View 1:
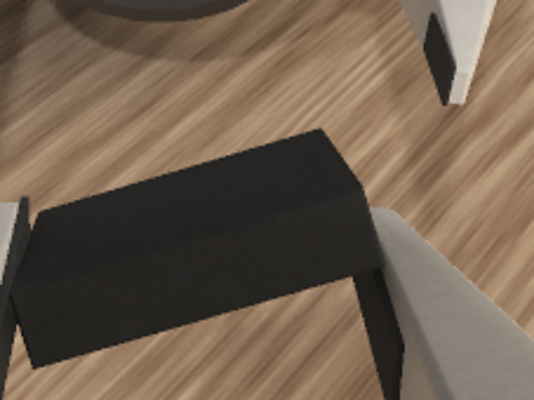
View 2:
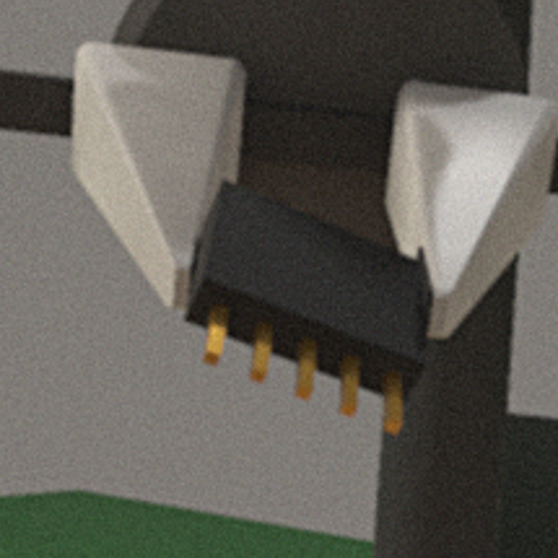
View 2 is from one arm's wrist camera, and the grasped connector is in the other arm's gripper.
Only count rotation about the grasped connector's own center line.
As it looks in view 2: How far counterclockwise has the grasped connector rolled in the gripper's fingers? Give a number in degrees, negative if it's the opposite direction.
-18
